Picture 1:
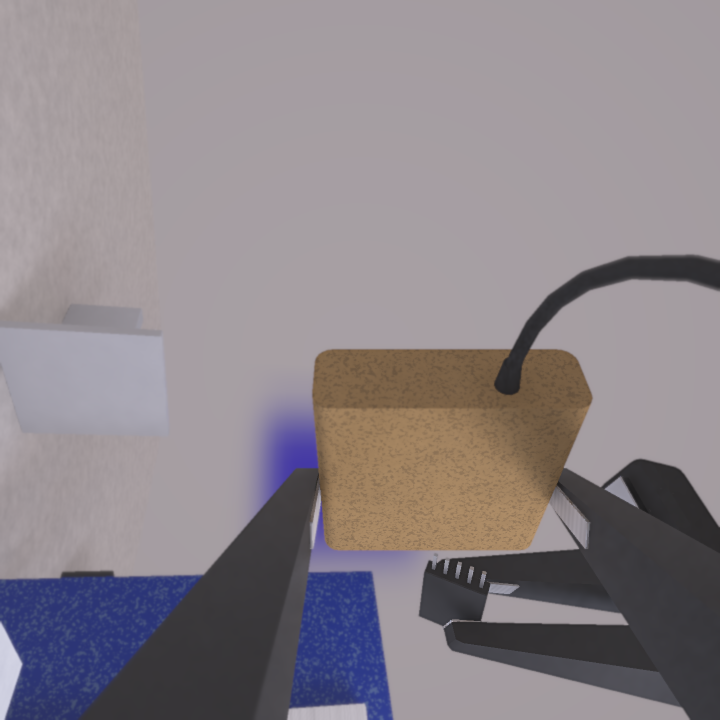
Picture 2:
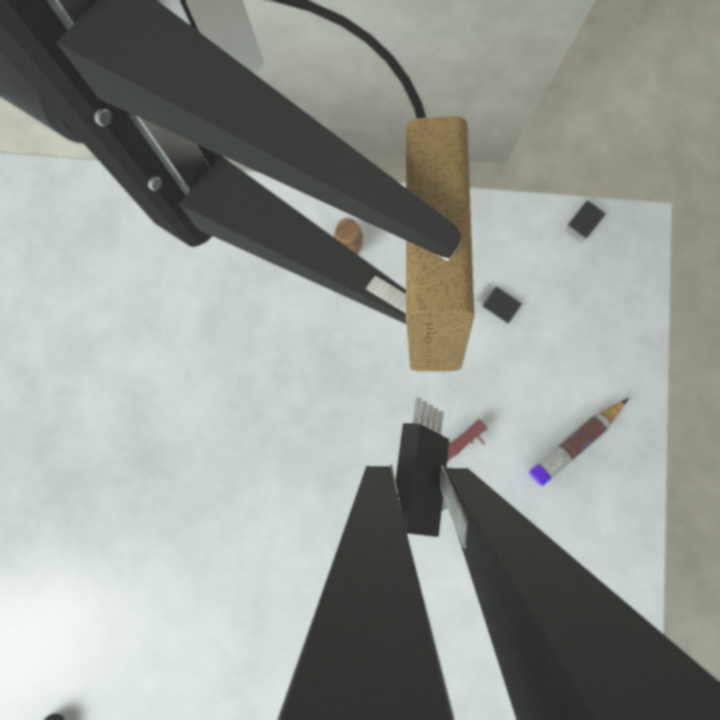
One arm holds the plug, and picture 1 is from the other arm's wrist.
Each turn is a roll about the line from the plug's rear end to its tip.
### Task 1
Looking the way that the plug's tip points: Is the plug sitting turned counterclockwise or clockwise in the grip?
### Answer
counterclockwise
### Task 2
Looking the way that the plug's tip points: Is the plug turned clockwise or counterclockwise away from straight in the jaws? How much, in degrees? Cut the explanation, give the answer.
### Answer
counterclockwise, 32 deg
